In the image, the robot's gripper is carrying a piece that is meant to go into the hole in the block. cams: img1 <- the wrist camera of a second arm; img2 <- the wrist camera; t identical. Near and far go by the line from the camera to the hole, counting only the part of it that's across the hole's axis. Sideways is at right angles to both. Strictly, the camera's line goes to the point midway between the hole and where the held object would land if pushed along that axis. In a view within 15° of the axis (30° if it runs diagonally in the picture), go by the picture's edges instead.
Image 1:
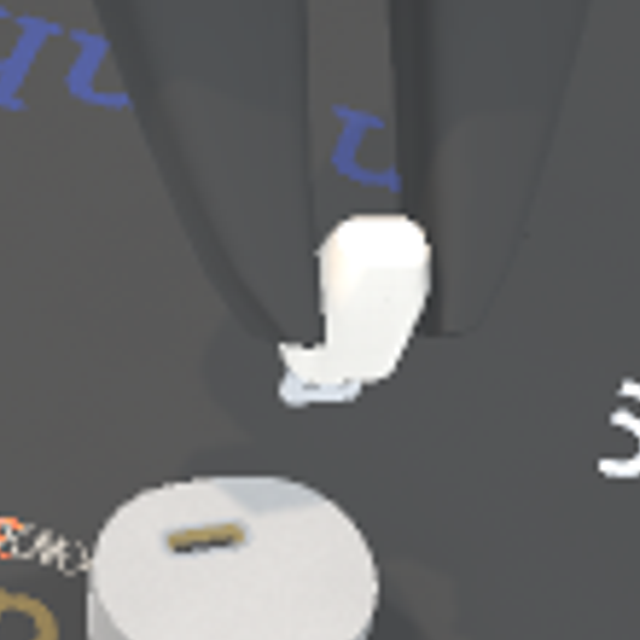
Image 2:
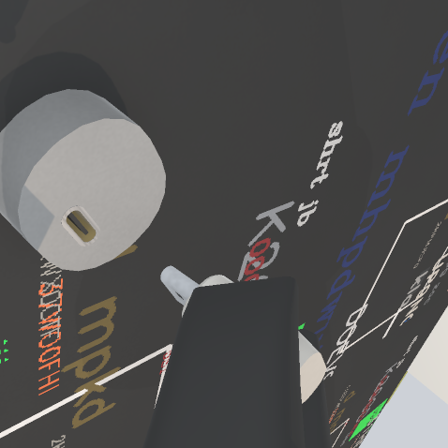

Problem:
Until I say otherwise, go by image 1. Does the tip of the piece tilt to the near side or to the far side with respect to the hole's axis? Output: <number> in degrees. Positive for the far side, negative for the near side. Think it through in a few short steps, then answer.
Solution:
Tip at [318, 393]
20 mm back along its center line: [370, 269]
If it were straight, that would be at [346, 257]
The difference has a component of 6.5 px to the near side
At about 7.39 px/mm, that's 6.5 / 7.39 = 0.9 mm
Its tail end leans asin(0.9 / 20) = 3° that way, so its tip points to the far side
So: 3
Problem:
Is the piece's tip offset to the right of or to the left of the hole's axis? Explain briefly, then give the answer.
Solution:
Tip at [318, 393], hole at [205, 538]
Gap along the axis ≈ 25.2 mm
Pushed straight in, it lands at [285, 547]
Its miss has a component of 80.3 px right
Scale that way ≈ 9.39 px/mm
Offset = 80.3 / 9.39 = 8.6 mm
So: Right
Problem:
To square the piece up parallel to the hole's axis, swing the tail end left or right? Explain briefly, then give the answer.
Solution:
Tip at [318, 393]
20 mm back along its center line: [370, 269]
If it were straight, that would be at [346, 257]
The difference has a component of 26.1 px right
At about 10.44 px/mm, that's 26.1 / 10.44 = 2.5 mm
Its tail end leans asin(2.5 / 20) = 7° that way, so its tip points left
So: Left
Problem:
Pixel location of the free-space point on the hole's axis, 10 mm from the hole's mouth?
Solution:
[216, 479]
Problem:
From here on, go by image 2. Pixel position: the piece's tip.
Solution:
[174, 283]
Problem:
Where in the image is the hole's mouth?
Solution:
[81, 226]
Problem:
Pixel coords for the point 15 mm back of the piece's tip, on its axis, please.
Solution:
[252, 339]
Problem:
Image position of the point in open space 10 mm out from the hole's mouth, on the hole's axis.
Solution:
[117, 261]
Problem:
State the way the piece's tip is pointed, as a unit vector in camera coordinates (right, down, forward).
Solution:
[-0.74, -0.49, 0.46]
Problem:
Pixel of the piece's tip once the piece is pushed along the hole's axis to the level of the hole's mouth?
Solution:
[71, 188]
